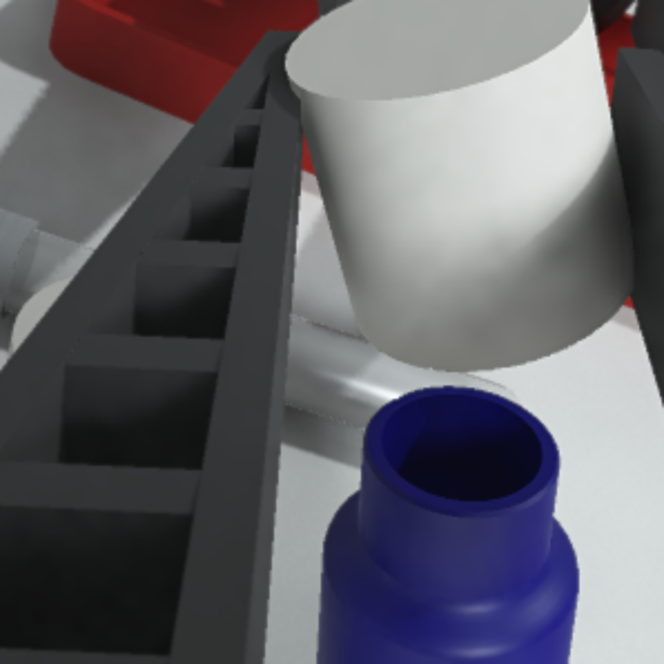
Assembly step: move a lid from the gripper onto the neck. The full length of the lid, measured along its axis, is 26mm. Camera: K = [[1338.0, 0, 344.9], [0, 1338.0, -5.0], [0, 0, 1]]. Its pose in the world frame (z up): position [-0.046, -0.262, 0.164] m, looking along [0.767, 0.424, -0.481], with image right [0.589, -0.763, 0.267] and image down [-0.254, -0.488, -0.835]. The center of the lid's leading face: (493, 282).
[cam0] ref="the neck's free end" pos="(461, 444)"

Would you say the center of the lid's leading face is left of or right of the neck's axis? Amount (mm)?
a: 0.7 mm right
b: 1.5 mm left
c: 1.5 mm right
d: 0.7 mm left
c

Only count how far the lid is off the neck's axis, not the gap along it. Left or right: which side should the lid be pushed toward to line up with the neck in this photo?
left

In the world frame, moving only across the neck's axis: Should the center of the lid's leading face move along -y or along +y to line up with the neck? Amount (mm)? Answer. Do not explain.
+y, 5.5 mm

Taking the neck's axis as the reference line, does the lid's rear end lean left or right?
Left

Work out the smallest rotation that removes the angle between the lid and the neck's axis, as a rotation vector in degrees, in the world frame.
[13, 9, -3]

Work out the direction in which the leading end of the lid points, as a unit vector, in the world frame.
[0.16, -0.48, -0.86]

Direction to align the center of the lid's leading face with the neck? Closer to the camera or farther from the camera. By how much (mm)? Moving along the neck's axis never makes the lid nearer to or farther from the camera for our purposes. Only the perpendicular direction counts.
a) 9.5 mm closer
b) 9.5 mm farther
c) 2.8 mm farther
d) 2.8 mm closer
b

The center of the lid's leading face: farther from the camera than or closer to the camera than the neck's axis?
Closer

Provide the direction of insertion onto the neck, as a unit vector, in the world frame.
[0.00, -0.27, -0.96]

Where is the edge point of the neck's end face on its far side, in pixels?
(467, 387)

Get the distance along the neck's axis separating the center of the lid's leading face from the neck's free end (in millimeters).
26.2 mm

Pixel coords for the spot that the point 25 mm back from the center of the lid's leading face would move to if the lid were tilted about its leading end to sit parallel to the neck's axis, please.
(519, 33)

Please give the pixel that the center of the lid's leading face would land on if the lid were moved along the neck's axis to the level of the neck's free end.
(470, 508)
